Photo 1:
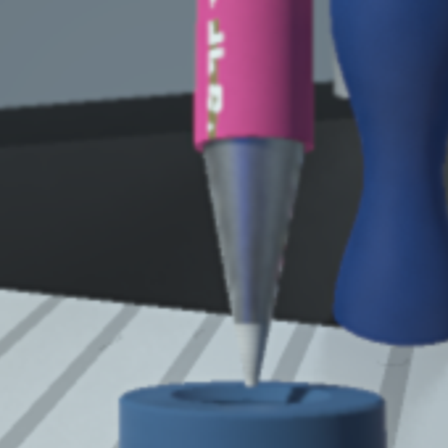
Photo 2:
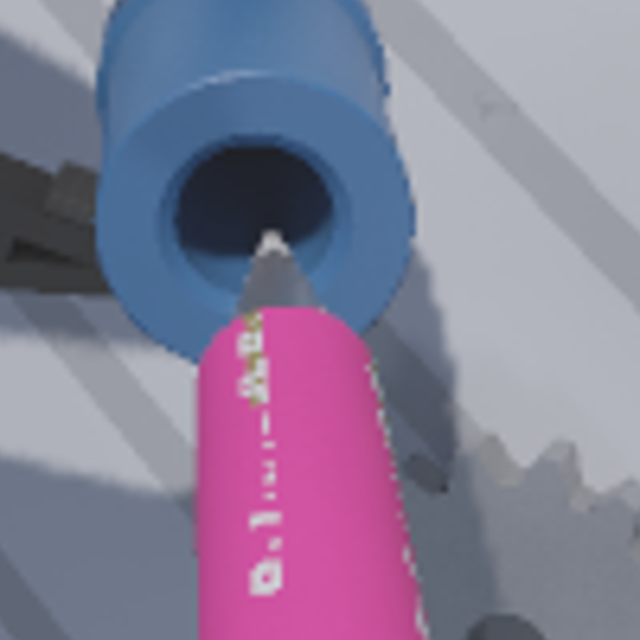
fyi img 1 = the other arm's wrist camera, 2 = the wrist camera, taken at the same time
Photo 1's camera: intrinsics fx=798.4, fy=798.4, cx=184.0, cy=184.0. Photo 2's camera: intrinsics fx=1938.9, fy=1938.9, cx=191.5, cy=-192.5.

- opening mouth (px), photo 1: [250, 394]
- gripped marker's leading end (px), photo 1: [251, 385]
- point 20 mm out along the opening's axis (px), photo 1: [247, 207]
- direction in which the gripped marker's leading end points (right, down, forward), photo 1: [-0.02, 0.99, -0.15]
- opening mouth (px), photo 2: [255, 226]
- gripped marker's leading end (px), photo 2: [271, 239]
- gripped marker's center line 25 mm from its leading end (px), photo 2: [286, 381]
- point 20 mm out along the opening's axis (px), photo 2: [264, 328]
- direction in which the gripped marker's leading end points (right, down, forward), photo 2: [0.00, -0.20, 0.98]
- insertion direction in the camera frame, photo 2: [0.00, -0.18, 0.98]
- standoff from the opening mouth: 0.7 mm
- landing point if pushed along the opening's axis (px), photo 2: [271, 236]
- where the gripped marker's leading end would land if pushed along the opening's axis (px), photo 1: [252, 392]
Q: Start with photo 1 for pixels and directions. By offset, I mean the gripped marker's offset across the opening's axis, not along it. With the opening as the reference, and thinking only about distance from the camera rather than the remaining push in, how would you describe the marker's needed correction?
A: Closer to the camera
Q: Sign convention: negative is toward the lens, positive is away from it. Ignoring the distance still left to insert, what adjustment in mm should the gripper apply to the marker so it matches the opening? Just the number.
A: -1.6
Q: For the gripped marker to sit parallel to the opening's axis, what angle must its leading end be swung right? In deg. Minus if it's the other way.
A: 1
